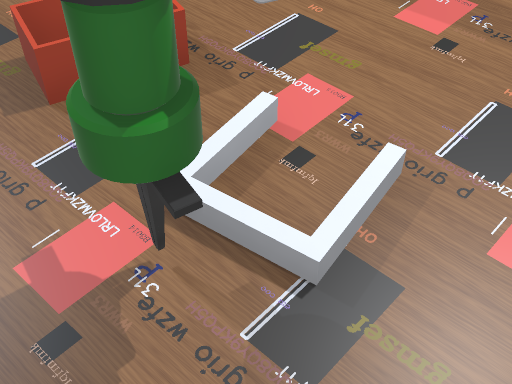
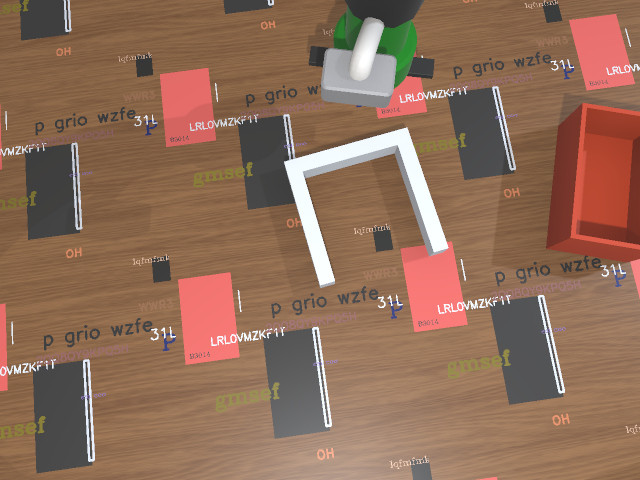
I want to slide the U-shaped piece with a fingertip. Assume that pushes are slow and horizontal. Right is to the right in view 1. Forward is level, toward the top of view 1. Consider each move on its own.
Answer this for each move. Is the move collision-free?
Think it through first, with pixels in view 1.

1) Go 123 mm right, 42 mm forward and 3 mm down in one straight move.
Path of the gripper's tip: [158, 246] to [351, 201]
Height above the table: 12 mm to 9 mm
After 42 mm, a finger hits the U-shaped piece at [222, 212].
Answer: No.

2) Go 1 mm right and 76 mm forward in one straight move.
Path of the gripper's tip: [158, 246] to [172, 163]
Height above the table: 12 mm to 12 mm
After 42 mm, a finger hits the U-shaped piece at [164, 181].
Answer: No.
